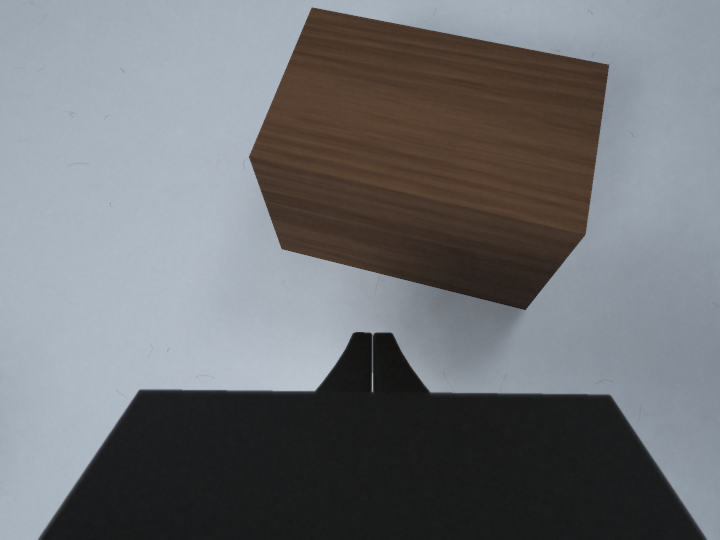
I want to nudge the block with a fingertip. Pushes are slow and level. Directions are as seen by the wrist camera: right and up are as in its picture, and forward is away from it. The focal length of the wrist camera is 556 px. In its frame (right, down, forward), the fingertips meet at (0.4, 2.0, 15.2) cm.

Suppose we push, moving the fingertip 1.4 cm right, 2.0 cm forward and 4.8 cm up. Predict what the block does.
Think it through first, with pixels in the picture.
The push goes from (372, 344) to (416, 181).
In the picture, it goes mostly up.
The center of mass is at (425, 168). Projected to the push's height, it's at (430, 137).
The push's line passes through the center of mass.
Pushing up, through the center of mass, slides it with almost no turn.
Answer: It slides along with almost no turn.

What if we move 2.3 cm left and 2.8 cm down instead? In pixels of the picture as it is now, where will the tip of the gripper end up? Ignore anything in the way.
(289, 448)

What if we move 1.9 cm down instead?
(372, 412)

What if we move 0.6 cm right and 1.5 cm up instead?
(394, 287)

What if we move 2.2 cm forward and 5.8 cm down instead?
(371, 519)

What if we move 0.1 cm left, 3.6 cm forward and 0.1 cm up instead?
(367, 327)

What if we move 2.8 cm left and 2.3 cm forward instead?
(281, 334)
